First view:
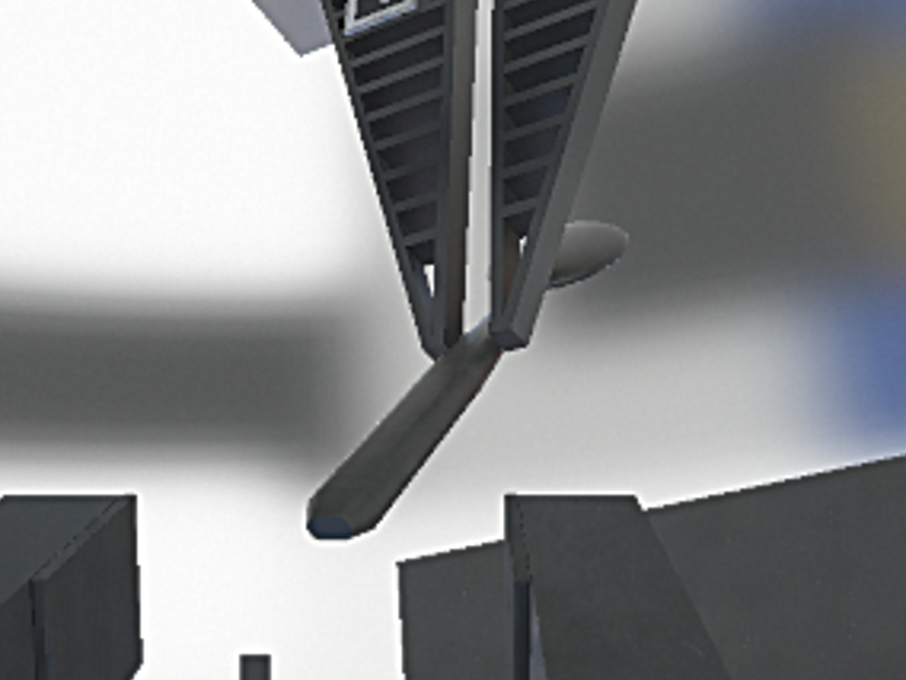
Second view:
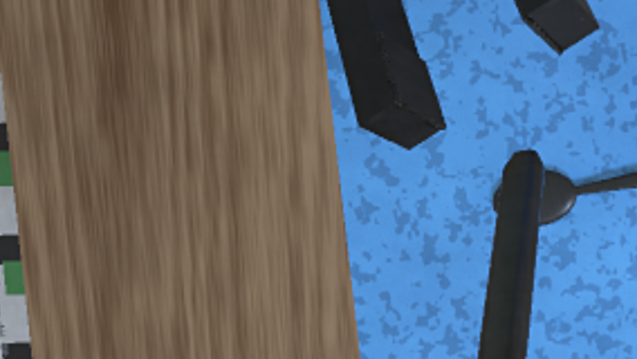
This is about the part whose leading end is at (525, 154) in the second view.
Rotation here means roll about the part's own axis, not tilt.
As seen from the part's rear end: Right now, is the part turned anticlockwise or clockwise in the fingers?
Anticlockwise
